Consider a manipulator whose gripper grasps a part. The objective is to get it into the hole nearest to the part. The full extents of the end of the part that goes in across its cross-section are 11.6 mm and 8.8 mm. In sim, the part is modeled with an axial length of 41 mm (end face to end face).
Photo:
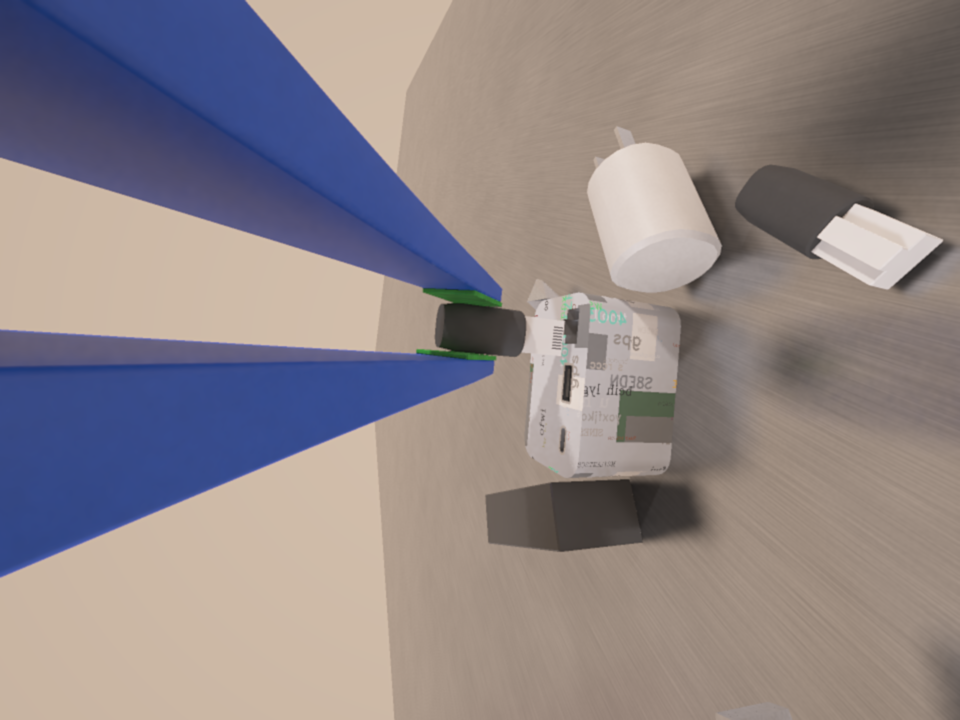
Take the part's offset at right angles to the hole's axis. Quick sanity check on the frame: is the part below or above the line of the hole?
Below
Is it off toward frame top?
No
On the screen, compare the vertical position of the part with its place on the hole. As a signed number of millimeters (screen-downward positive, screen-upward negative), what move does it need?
-5 mm
